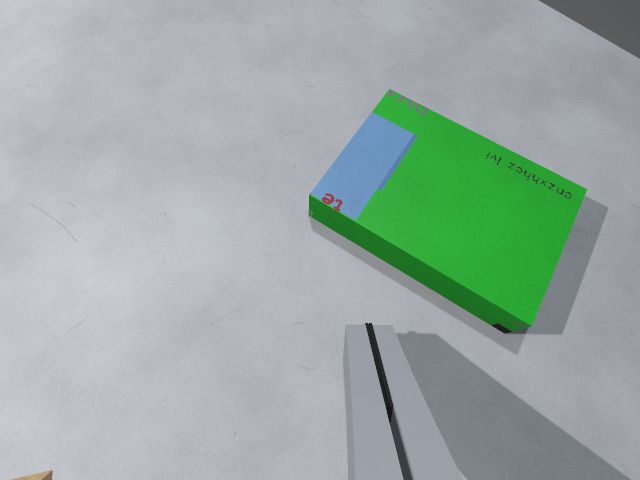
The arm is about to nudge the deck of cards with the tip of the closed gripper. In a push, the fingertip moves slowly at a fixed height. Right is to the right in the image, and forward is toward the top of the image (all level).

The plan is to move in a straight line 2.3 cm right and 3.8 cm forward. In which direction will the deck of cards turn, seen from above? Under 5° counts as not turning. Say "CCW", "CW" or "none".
none
